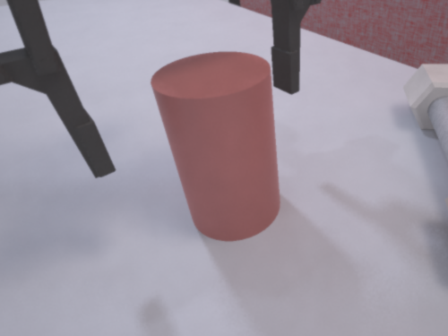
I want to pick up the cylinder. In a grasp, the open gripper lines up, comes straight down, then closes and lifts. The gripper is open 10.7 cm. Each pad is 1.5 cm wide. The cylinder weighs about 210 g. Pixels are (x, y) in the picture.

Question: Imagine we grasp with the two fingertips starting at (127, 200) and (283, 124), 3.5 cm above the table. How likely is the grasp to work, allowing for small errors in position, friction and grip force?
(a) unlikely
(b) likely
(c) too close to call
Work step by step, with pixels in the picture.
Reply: Way in: clear.
The fingers overlap it by 5.7 cm from their tips.
Width at the pads: 5.6 cm
Once gripped, the pads press on it about 5° from head-on.
Weight: about 210 g
Center of mass: (225, 148), 1.0 cm horizontally from the middle of where it's gripped
The pads can hold that.
Answer: b
